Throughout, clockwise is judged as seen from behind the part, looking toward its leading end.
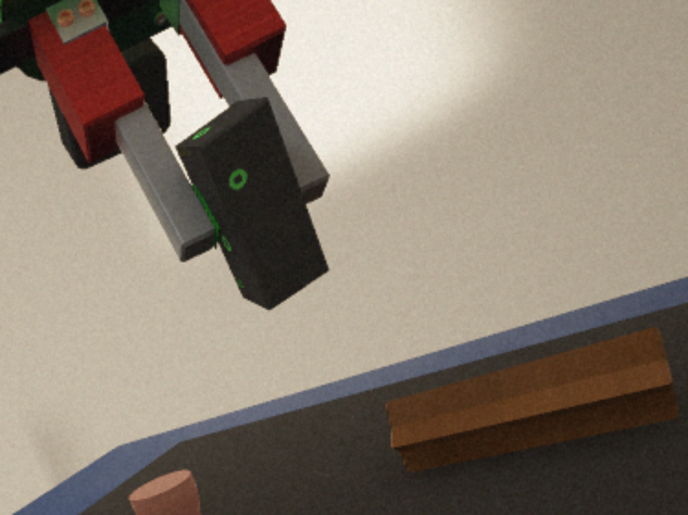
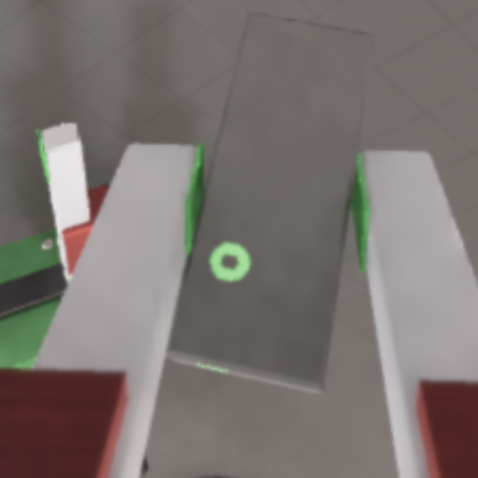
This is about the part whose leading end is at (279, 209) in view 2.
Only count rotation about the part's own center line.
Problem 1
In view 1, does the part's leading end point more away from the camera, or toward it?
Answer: toward

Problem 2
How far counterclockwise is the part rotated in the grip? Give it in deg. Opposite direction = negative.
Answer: -10
